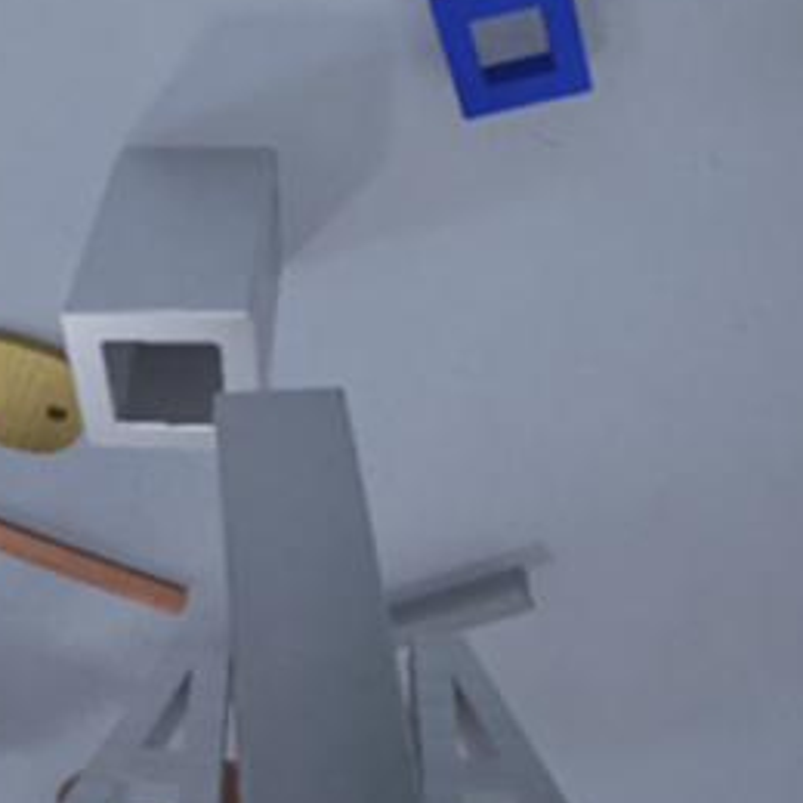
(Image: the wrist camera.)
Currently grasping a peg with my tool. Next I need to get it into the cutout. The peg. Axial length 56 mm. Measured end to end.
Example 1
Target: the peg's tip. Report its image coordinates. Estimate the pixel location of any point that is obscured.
[278, 436]
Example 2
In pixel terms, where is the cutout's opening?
[165, 386]
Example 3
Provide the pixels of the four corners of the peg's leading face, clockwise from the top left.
[214, 392], [345, 386], [337, 475], [216, 482]
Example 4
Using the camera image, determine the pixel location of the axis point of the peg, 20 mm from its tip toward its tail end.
[297, 583]
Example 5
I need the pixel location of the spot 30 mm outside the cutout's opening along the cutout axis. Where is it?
[124, 593]
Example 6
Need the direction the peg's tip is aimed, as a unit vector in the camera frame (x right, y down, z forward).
[-0.06, -0.68, 0.73]
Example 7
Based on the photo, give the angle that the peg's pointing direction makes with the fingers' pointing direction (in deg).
6.8
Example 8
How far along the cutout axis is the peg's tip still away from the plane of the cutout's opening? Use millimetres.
10.7 mm
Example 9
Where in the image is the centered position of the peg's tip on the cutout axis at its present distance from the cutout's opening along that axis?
[152, 452]
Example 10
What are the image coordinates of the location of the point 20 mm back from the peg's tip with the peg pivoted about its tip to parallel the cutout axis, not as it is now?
[264, 588]
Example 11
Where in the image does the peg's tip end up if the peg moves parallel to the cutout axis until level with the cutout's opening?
[284, 368]
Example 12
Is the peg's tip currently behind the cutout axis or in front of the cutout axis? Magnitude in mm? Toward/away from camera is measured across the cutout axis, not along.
5.7 mm in front
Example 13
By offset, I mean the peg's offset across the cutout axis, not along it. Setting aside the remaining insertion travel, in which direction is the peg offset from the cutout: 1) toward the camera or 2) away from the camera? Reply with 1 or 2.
1
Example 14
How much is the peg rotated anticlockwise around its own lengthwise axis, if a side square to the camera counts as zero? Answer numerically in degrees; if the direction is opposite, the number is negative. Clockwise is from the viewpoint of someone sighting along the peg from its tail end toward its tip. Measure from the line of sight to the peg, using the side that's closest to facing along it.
-6.5
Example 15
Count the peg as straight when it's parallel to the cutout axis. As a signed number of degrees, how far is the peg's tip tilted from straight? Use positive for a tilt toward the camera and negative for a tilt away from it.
-3.2°
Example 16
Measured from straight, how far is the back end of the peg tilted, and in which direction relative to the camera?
3.2°, toward the camera
